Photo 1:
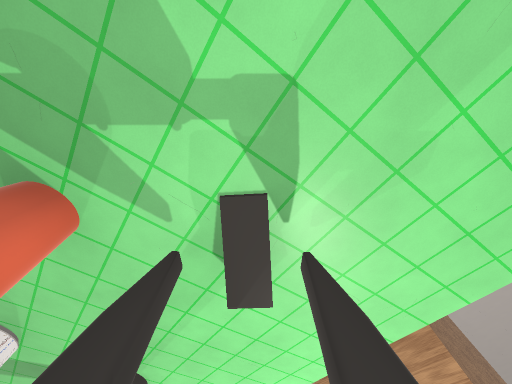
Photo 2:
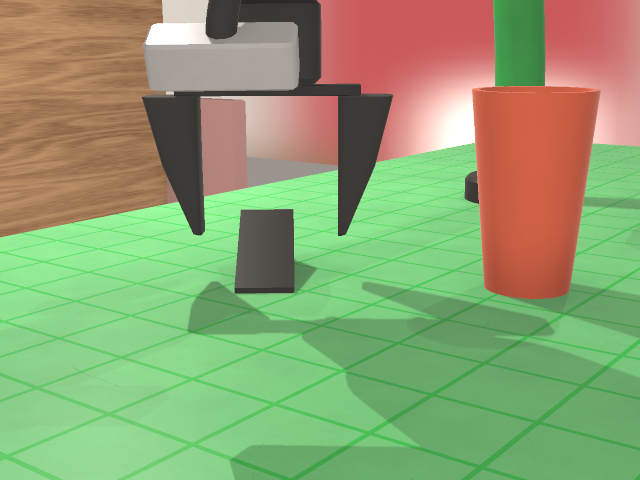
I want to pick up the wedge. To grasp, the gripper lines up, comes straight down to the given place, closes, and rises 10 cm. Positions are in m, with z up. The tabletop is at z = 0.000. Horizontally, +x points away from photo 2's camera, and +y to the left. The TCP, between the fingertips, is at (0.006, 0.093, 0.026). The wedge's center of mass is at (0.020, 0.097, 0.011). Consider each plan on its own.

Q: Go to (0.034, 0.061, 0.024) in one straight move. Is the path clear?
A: No.

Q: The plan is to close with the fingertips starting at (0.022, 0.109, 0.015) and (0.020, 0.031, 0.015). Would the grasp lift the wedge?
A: No.

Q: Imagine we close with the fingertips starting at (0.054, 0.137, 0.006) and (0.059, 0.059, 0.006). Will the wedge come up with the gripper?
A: No.

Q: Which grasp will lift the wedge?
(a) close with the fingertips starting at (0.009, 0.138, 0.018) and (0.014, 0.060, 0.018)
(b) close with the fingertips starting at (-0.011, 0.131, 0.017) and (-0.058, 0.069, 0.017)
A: (a)

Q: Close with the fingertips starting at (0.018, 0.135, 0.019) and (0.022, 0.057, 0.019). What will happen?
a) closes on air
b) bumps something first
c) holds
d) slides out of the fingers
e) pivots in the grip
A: c

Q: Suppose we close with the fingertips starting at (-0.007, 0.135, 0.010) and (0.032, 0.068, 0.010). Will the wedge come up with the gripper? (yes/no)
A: yes

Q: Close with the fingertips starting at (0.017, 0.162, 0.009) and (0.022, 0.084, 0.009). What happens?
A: A finger hits the wedge on the way in.

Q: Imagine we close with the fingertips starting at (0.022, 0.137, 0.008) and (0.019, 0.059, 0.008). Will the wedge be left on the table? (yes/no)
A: no

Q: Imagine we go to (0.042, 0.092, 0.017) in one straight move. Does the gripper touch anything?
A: No

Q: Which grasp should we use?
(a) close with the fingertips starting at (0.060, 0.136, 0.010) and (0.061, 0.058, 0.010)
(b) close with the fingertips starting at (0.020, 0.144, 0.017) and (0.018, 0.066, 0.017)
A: (b)
